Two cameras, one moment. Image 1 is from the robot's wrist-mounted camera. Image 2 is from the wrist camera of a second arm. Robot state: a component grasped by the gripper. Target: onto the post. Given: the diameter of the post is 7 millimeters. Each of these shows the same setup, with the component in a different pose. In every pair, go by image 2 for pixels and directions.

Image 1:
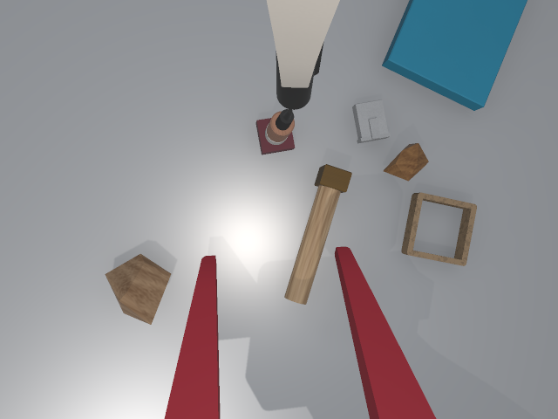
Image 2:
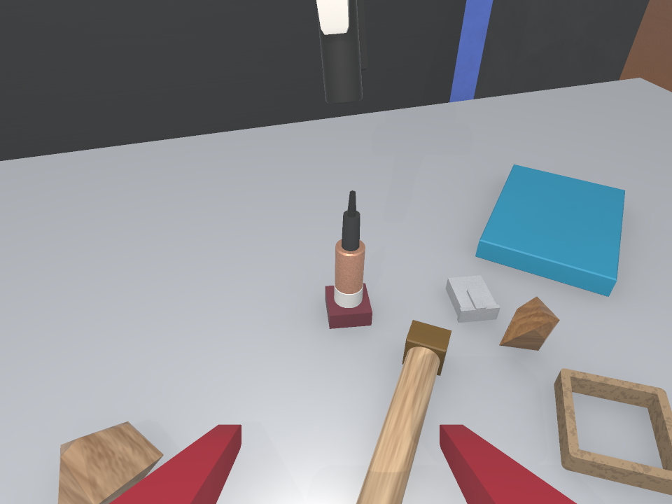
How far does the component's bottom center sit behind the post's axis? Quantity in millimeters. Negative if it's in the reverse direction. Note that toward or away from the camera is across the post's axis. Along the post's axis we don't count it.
-2
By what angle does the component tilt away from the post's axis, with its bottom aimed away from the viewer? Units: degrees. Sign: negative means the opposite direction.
-13.4

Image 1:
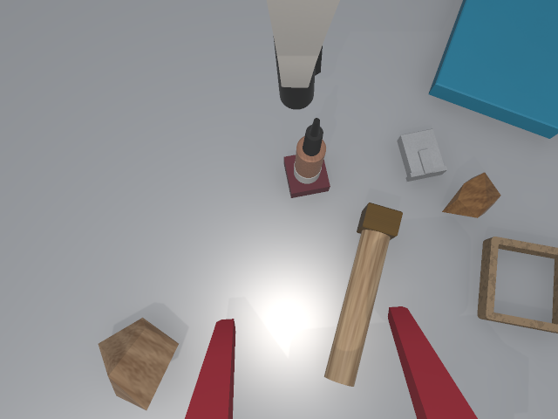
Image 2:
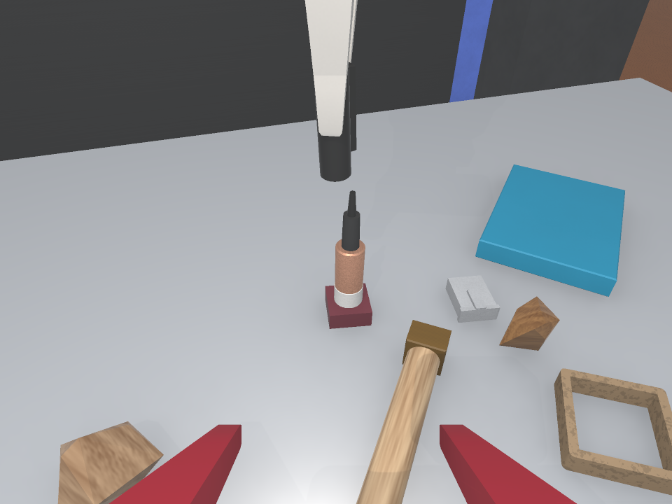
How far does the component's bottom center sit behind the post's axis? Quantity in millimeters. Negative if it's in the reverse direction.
9
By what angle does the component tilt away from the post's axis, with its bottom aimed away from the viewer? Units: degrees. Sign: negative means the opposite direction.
-0.1

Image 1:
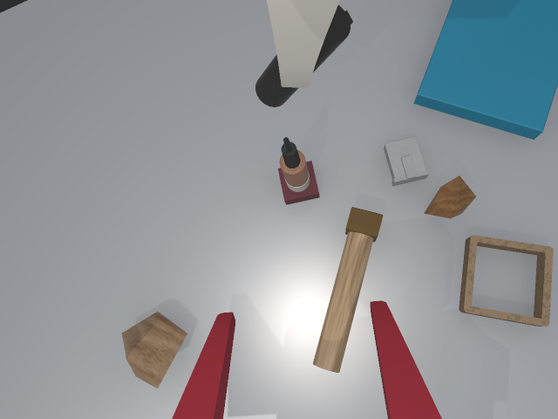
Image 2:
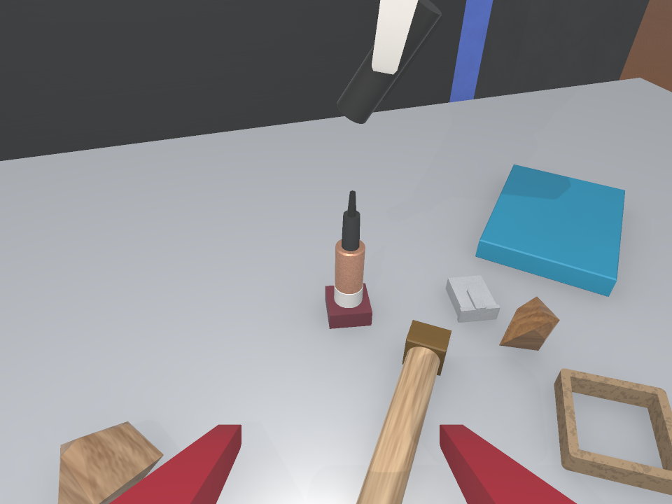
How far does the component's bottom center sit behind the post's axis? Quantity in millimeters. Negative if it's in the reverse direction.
6
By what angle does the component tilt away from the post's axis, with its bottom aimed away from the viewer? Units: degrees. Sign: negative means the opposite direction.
2.4

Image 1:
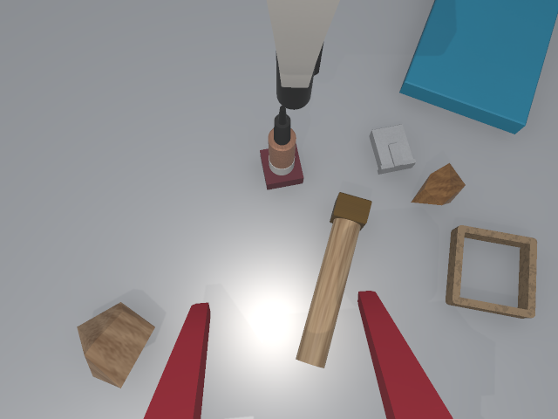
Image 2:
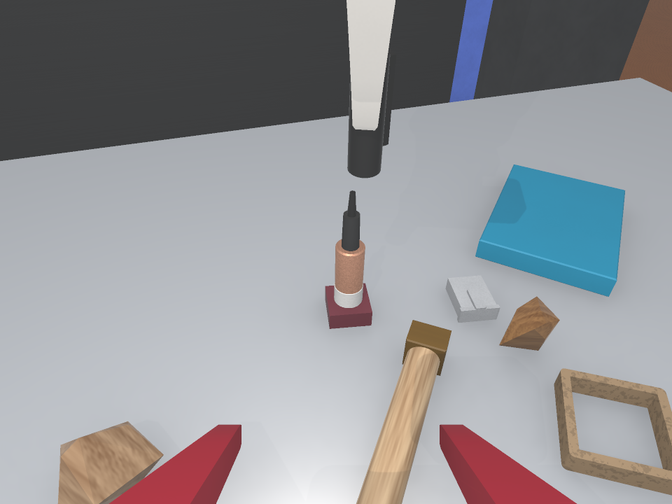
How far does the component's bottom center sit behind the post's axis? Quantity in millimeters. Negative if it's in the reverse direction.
0
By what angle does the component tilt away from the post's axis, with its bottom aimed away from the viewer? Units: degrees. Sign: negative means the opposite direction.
2.3

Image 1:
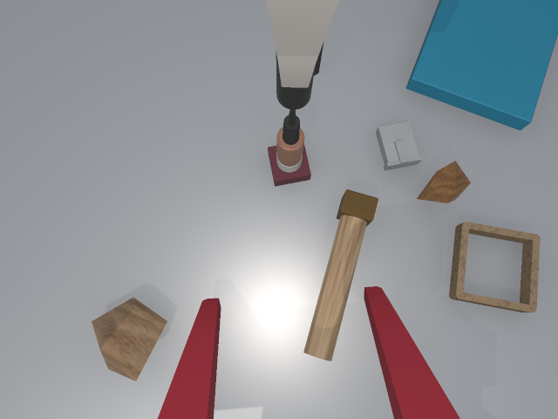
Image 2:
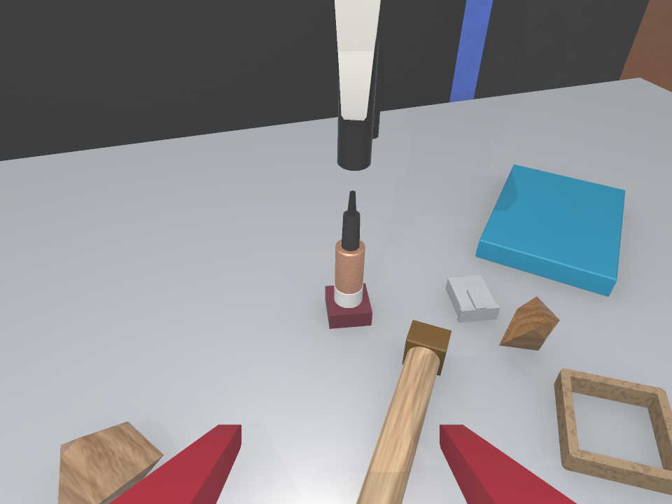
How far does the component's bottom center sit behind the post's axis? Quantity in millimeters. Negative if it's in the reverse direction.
0
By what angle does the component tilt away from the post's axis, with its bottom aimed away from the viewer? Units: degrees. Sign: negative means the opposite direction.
0.0

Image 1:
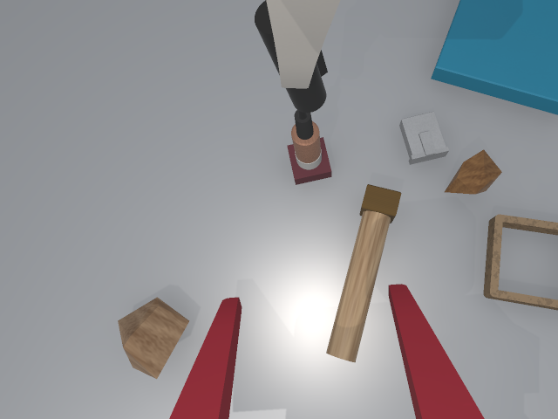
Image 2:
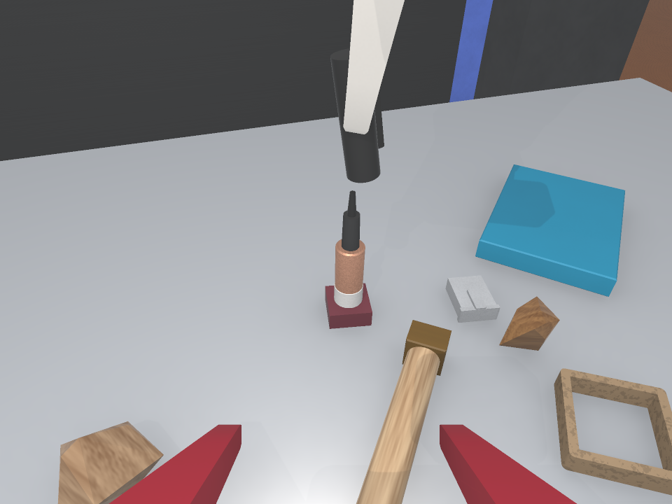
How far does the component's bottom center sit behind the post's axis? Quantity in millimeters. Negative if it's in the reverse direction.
-4
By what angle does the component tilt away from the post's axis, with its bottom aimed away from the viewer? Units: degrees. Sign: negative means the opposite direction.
-2.1
